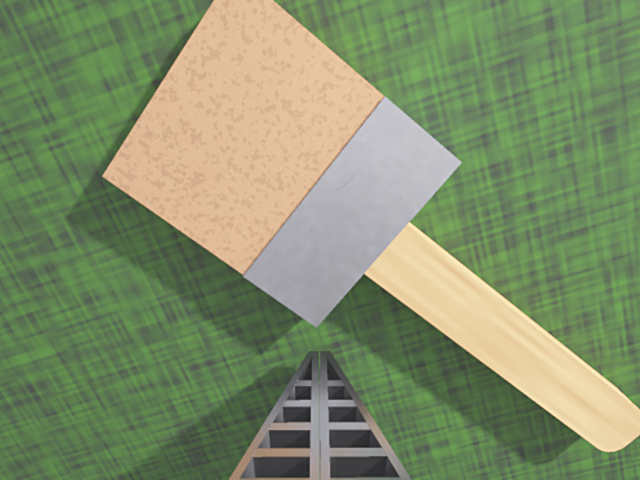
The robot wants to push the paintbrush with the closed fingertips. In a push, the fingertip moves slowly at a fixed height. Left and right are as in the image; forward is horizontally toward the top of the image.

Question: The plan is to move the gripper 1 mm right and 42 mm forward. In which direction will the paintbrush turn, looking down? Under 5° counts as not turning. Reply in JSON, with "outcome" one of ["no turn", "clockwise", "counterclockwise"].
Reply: {"outcome": "clockwise"}
